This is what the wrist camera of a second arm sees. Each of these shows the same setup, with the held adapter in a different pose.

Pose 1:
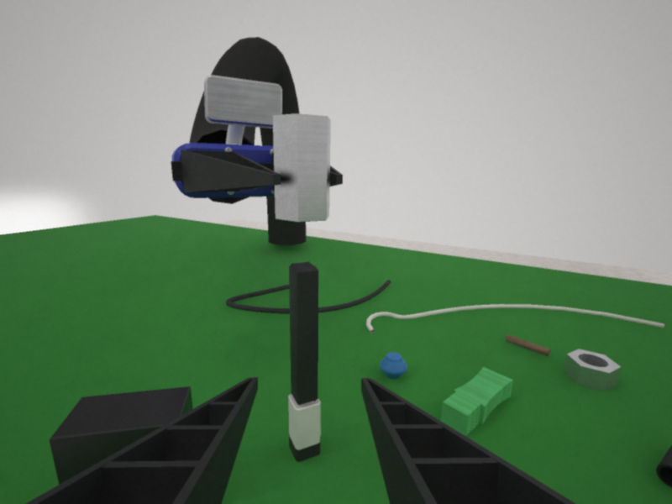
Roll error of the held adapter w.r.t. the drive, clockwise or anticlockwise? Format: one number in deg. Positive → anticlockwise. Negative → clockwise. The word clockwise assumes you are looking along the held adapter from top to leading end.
0
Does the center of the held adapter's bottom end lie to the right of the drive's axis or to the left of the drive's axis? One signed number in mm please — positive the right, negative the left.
0

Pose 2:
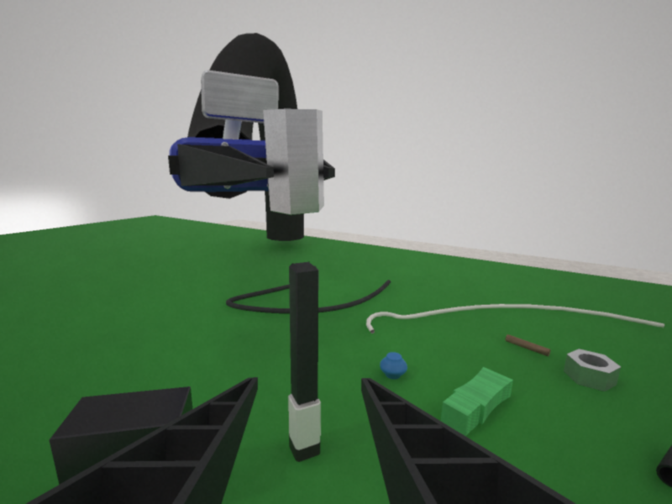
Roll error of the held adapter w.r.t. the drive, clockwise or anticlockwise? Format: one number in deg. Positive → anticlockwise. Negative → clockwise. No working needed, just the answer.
-4
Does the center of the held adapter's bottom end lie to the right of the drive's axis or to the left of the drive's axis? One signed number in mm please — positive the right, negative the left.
-3

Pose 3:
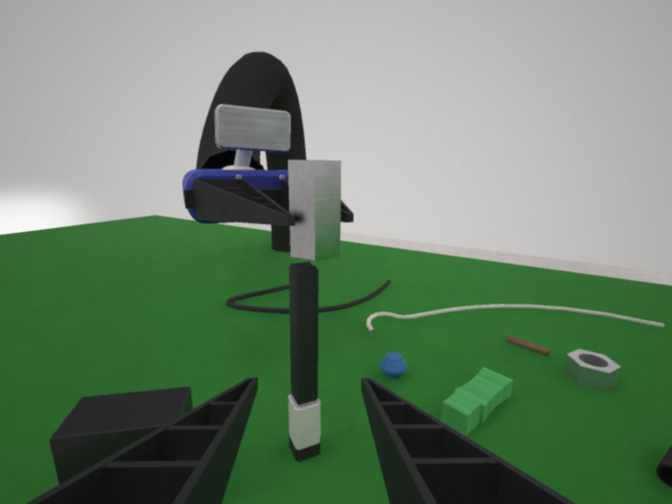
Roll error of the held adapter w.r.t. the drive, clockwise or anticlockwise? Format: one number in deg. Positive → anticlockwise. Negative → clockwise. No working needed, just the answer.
6
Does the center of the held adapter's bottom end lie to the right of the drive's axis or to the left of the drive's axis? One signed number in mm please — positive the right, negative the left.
7

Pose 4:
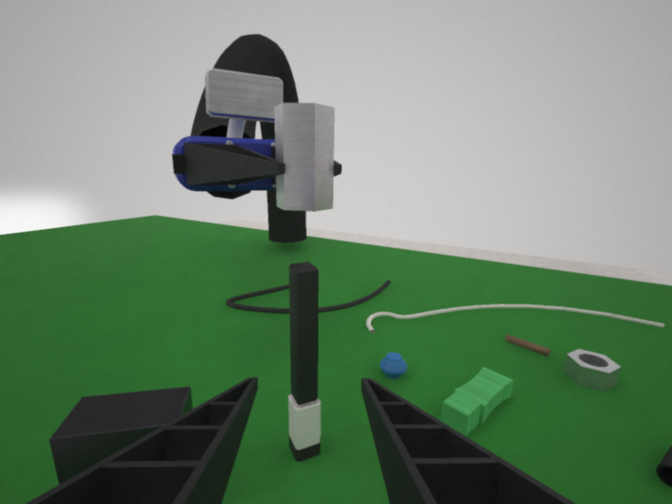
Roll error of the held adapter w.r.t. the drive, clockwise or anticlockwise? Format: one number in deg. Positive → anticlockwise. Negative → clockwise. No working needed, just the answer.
-31
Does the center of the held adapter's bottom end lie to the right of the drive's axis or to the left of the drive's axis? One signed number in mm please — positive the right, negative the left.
1

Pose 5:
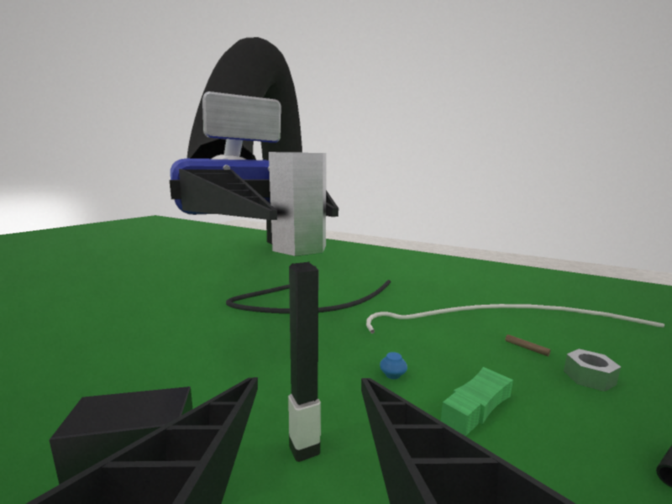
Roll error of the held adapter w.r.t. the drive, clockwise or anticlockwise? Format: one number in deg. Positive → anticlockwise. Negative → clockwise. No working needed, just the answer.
0
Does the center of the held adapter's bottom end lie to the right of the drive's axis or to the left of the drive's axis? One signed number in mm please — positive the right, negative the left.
-2

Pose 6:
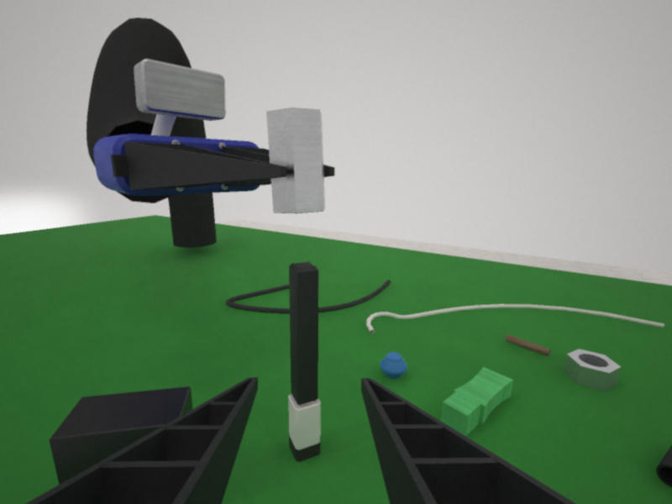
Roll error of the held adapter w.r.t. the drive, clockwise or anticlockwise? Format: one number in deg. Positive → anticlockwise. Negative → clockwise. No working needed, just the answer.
3
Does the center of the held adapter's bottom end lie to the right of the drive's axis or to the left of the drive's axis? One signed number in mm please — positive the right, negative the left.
-2

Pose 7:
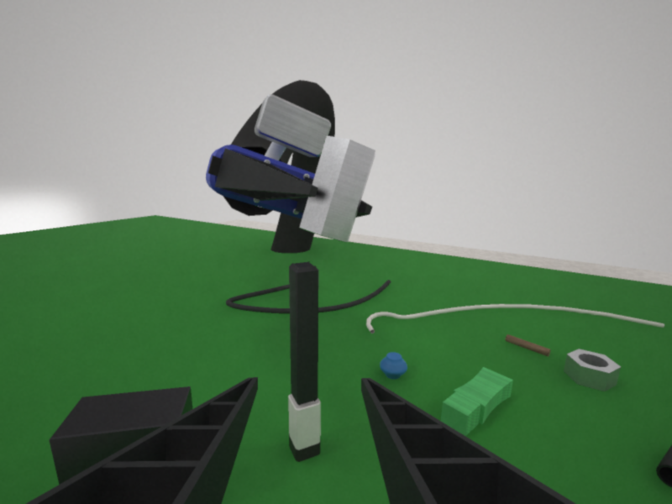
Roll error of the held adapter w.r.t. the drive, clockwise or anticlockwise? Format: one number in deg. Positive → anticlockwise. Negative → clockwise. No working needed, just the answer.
-3
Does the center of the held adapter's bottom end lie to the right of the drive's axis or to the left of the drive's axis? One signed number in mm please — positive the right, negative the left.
11

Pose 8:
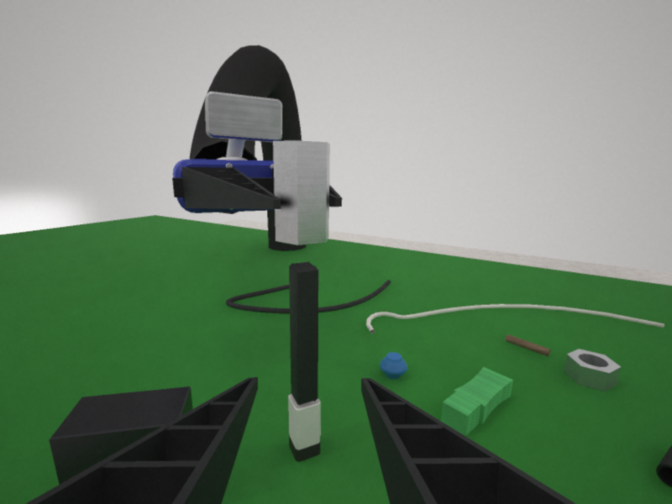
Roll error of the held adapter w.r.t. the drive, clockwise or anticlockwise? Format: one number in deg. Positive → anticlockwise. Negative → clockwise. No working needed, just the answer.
0
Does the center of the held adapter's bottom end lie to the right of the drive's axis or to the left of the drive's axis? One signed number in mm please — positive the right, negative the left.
0
